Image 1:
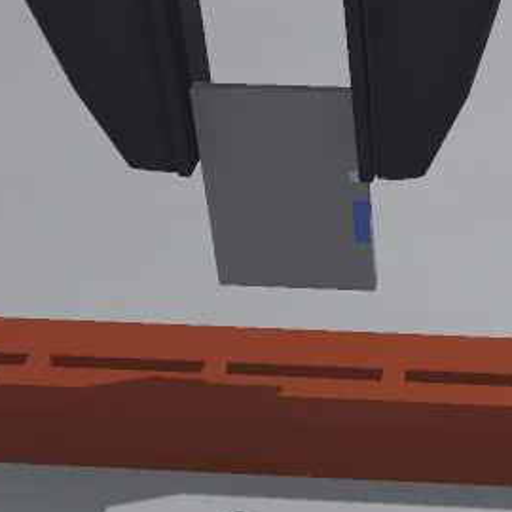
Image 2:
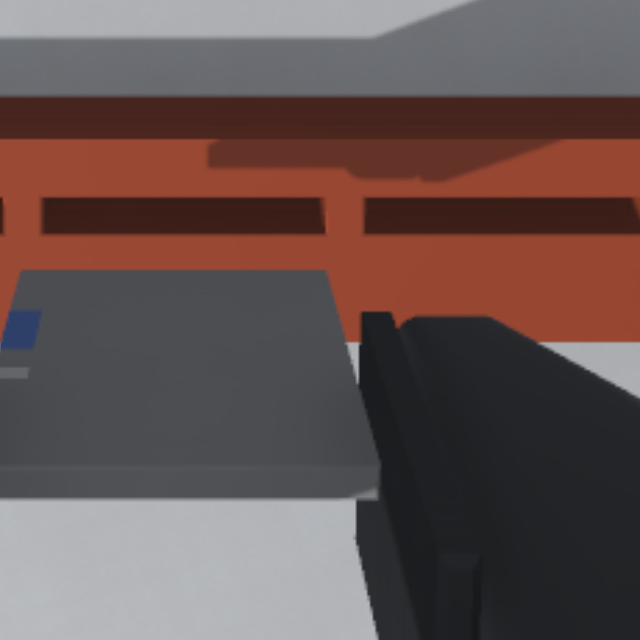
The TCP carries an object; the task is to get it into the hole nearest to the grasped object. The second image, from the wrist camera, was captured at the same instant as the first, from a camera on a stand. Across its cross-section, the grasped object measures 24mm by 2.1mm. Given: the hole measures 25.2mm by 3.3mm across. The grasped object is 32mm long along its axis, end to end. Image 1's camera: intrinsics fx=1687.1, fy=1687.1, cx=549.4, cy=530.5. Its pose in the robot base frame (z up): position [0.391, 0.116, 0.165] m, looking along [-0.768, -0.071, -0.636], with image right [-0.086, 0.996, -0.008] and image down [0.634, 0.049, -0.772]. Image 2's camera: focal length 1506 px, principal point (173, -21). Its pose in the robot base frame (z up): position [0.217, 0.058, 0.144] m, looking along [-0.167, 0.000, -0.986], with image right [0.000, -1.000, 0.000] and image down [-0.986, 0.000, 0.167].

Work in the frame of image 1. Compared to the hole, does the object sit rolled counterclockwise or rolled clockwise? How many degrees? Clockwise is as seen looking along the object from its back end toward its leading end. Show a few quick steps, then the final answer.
Across its leading end, its midline runs from (221, 282) to (376, 288)
Matched to the hole, that would run from (221, 282) to (376, 288)
So it's rolled about 0°
So: 0 degrees

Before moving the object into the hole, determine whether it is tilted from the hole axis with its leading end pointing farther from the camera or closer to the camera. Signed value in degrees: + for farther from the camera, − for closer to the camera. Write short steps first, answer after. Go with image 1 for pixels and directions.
If it were straight, the object would be seen about 59° from end-on
It's seen about 59° from end-on
Its back end leans 59 - 59 = 0°
So: 0
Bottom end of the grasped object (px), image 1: (298, 285)
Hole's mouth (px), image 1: (302, 370)
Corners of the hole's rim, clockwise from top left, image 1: (226, 361), (383, 368), (379, 380), (221, 373)
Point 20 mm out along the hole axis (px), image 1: (288, 259)
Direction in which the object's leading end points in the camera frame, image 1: [0.01, 0.77, 0.64]
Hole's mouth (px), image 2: (184, 215)
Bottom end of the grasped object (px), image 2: (173, 282)
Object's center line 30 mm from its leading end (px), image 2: (173, 467)
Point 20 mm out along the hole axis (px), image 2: (186, 300)
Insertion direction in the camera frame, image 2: [0.00, -0.17, 0.99]
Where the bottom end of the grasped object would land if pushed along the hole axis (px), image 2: (173, 218)
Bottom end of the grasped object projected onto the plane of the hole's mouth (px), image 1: (308, 370)
